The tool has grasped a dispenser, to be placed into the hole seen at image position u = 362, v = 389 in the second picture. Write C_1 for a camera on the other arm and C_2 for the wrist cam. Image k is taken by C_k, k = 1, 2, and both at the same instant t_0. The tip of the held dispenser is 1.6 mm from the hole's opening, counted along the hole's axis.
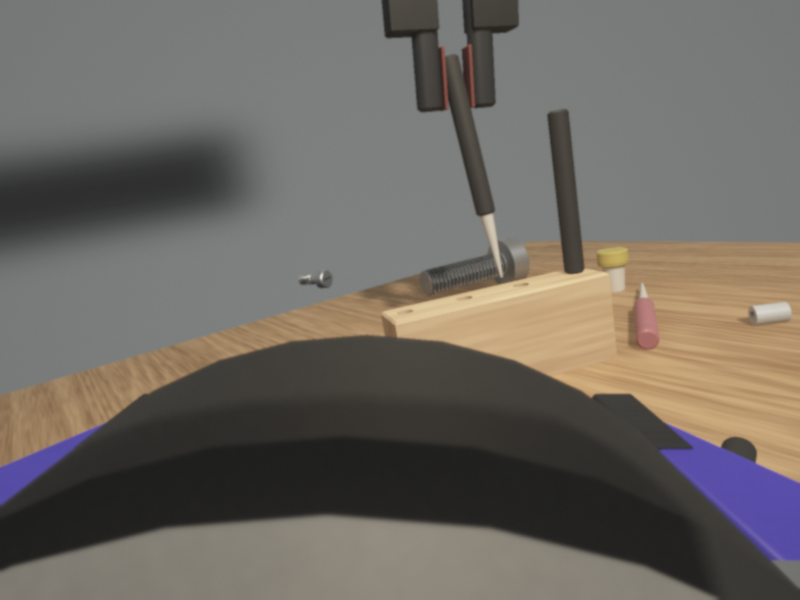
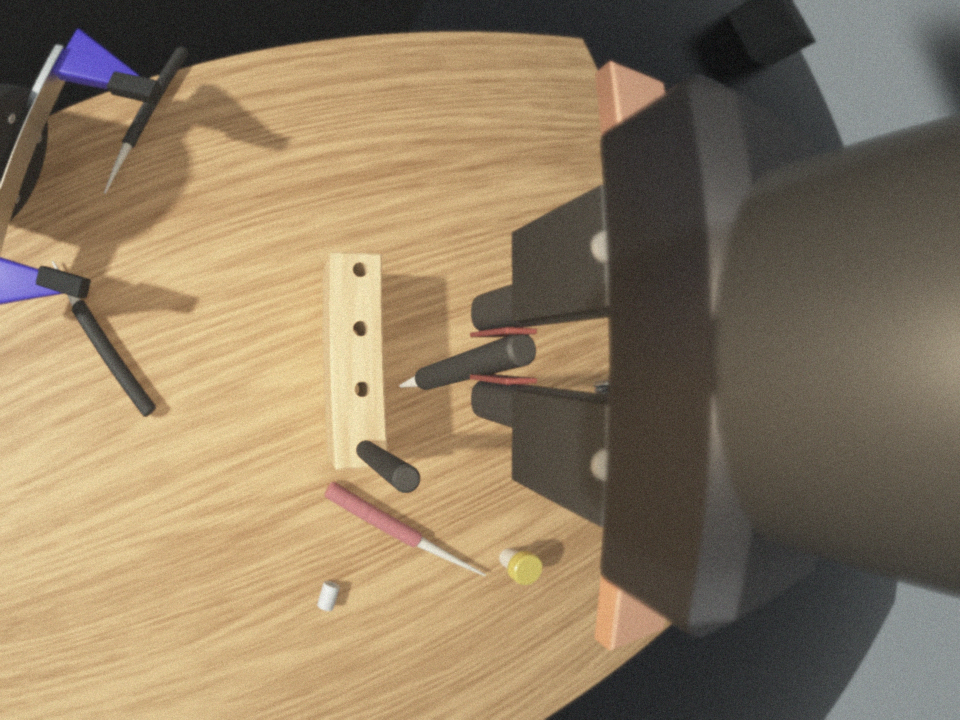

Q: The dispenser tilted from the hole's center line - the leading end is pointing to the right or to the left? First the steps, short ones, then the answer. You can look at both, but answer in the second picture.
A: Leading end at (400, 386)
50 mm back along its center line: (440, 373)
If it were straight, that would be at (433, 385)
The difference has a component of 7.2 px to the right
At about 2.49 px/mm, that's 7.2 / 2.49 = 2.9 mm
Its back end leans asin(2.9 / 50) = 3° that way, so its leading end points to the left
Answer: Left

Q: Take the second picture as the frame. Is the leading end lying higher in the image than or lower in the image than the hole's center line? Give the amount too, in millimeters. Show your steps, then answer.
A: Leading end at (400, 386), hole at (362, 389)
Gap along the axis ≈ 1.6 mm
Pushed straight in, it lands at (400, 386)
Its miss has a component of 3.6 px toward the top of the picture
Scale that way ≈ 2.09 px/mm
Offset = 3.6 / 2.09 = 1.7 mm
Answer: Higher, 1.7 mm

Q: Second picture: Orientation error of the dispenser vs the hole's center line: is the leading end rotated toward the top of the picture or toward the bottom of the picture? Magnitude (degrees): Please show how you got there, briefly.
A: Leading end at (400, 386)
50 mm back along its center line: (440, 373)
If it were straight, that would be at (433, 385)
The difference has a component of 11.5 px toward the top of the picture
At about 2.63 px/mm, that's 11.5 / 2.63 = 4.4 mm
Its back end leans asin(4.4 / 50) = 5° that way, so its leading end points toward the bottom of the picture
Answer: Down, 5°
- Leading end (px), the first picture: (501, 277)
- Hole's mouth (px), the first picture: (520, 285)
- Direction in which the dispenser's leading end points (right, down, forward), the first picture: [0.26, 0.95, 0.17]
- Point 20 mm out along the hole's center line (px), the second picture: (370, 389)
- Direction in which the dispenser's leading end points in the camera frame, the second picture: [-0.47, 0.15, 0.87]
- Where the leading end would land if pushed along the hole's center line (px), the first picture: (502, 280)

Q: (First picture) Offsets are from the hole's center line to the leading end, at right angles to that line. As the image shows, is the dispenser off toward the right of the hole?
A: No

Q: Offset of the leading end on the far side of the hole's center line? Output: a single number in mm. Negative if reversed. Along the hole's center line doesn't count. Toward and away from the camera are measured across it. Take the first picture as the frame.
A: 16.6

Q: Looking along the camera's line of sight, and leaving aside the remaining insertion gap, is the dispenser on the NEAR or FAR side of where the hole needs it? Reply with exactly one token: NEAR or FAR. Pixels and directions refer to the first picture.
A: FAR

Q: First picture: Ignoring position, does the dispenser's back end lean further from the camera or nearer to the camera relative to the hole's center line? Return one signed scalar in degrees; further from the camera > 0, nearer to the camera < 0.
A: 1
